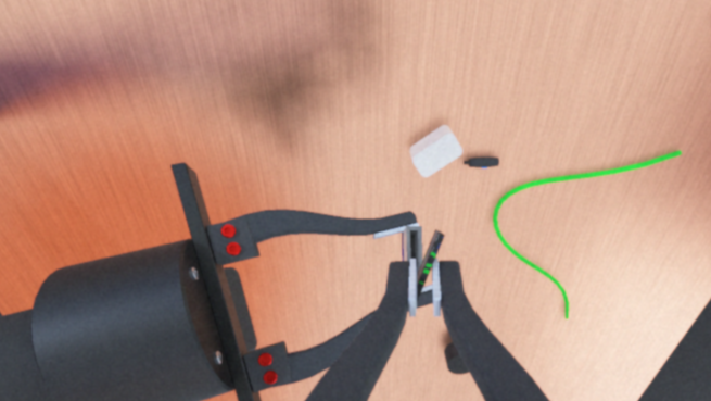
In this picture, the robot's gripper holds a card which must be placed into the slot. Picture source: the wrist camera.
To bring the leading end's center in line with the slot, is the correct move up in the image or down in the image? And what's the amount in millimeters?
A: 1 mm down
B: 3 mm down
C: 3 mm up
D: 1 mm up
C

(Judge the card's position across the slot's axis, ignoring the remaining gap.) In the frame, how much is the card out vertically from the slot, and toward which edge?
3 mm, toward the bottom edge

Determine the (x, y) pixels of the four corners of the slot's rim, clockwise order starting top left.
(410, 229), (418, 229), (419, 285), (411, 285)

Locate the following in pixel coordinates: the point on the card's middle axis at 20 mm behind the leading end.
(426, 265)

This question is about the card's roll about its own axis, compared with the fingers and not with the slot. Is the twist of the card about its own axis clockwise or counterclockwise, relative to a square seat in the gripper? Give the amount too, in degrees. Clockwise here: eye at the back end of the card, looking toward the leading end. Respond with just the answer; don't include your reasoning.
23 degrees clockwise

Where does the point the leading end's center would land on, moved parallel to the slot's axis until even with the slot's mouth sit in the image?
(417, 263)

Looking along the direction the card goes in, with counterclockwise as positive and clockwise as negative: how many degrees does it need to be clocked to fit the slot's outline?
23°

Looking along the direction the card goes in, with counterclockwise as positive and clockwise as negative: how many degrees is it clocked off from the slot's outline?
-23°

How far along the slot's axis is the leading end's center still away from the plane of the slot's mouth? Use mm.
Hard to tell from nearly end-on: about 18 to 36 mm. A look from the side would help.

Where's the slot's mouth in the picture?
(414, 257)

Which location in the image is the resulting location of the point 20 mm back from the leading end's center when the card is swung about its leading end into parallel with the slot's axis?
(435, 253)

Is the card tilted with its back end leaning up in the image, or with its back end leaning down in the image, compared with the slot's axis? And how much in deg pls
11 degrees down

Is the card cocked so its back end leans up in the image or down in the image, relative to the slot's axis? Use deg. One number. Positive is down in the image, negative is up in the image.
11

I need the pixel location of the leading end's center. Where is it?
(426, 258)

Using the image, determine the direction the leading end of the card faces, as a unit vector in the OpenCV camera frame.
[0.01, -0.14, 0.99]

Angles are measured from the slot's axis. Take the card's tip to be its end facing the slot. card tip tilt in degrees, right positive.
9

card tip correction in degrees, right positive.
-9
